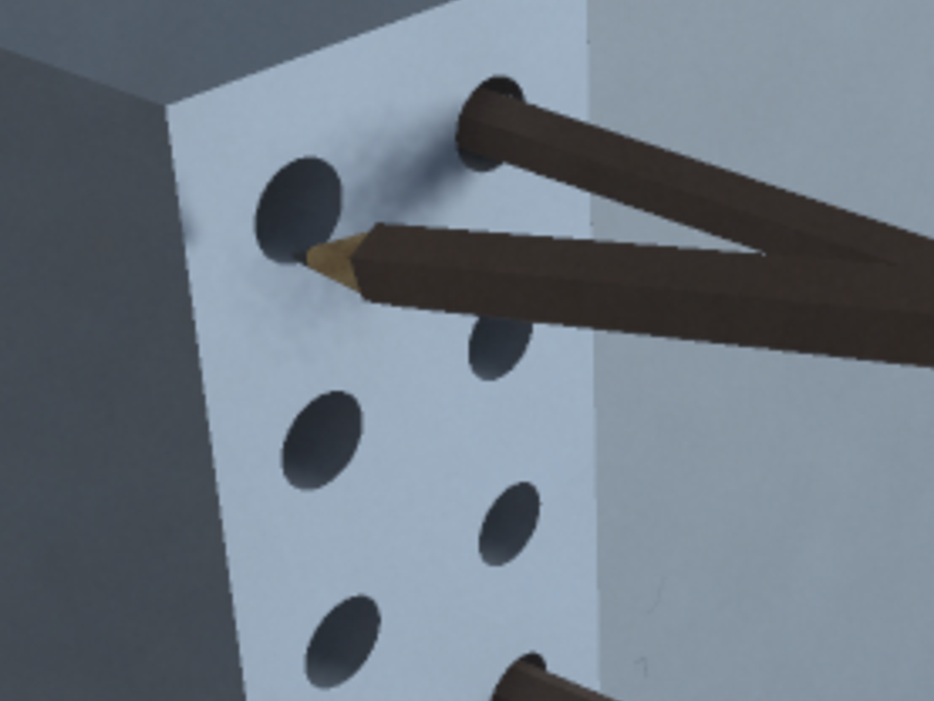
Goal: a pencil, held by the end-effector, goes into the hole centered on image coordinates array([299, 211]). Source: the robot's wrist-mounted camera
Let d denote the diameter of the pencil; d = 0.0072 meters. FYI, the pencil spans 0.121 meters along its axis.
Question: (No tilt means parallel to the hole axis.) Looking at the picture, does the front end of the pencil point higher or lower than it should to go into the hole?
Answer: lower
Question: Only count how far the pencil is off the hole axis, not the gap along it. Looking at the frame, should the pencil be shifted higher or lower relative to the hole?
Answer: Higher
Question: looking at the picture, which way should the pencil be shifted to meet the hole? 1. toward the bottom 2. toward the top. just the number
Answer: 2
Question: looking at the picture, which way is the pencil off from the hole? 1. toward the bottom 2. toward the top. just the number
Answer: 1
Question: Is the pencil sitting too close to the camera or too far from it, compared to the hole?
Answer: Too close
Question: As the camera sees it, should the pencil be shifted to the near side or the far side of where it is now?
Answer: the far side
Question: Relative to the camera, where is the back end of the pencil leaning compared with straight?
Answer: Toward the camera
